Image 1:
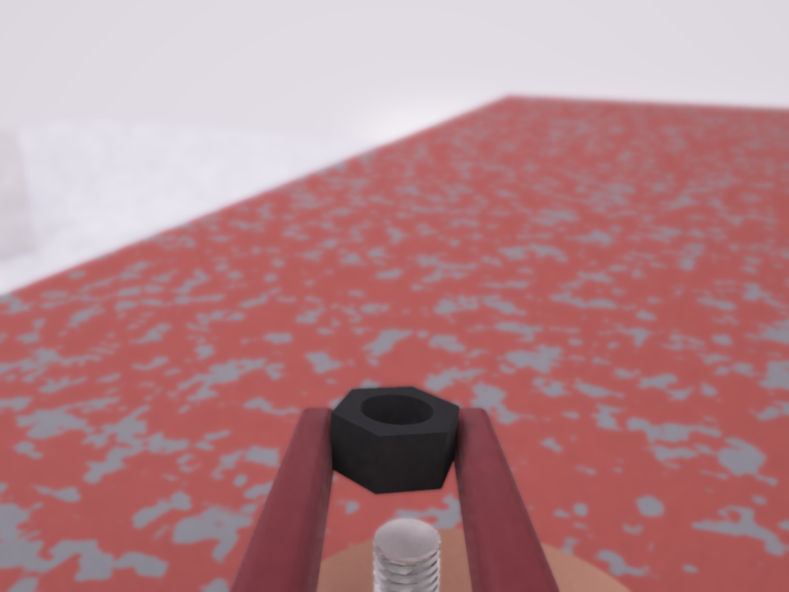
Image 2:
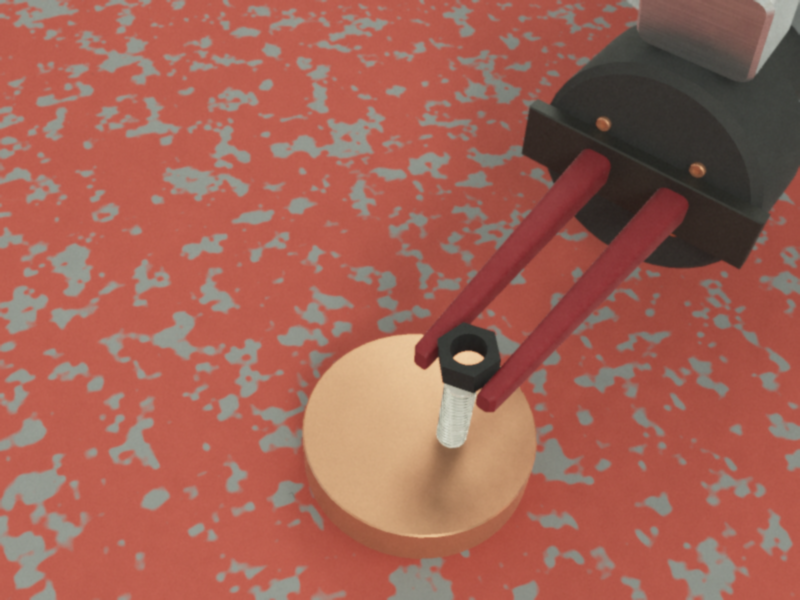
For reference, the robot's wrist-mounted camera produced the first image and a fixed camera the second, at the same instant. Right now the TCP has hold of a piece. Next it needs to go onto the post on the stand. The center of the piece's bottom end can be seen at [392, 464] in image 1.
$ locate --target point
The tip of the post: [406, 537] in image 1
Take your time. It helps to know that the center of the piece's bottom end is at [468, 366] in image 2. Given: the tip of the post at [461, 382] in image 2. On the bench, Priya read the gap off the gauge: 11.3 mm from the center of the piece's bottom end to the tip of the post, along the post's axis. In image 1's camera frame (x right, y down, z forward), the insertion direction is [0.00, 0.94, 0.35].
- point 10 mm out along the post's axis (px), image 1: [407, 478]
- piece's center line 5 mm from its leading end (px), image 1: [395, 432]
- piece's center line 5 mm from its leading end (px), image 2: [468, 356]
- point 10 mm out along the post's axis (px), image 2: [465, 362]
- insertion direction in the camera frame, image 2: [-0.05, 0.65, 0.76]
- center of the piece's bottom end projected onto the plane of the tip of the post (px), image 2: [464, 389]
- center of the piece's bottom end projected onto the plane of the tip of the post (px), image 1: [392, 531]
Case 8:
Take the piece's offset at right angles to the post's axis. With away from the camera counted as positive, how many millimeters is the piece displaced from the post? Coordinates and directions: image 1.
1.4 mm
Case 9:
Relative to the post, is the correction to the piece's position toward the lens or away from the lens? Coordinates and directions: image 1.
Toward the lens
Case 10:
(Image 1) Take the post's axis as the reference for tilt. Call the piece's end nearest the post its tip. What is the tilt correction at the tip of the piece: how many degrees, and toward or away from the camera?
5° away from the camera
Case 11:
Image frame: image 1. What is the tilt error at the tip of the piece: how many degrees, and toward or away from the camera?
5° toward the camera
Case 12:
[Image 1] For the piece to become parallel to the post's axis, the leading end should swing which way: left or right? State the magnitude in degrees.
right, 4°
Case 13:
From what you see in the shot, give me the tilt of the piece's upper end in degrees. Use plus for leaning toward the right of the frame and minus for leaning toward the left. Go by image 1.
4°
